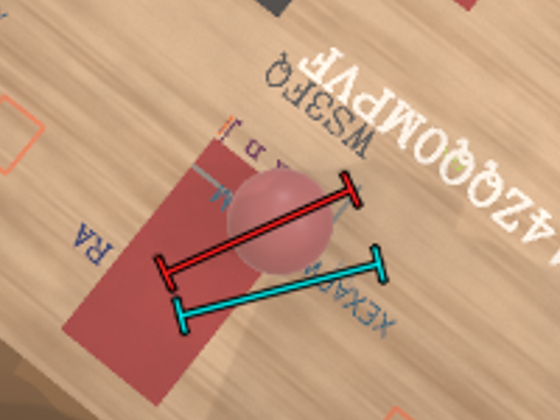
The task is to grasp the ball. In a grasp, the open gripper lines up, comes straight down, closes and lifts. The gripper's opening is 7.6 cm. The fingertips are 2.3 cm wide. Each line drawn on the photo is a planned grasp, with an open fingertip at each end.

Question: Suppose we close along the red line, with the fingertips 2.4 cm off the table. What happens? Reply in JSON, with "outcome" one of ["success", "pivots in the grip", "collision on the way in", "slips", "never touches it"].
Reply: {"outcome": "success"}
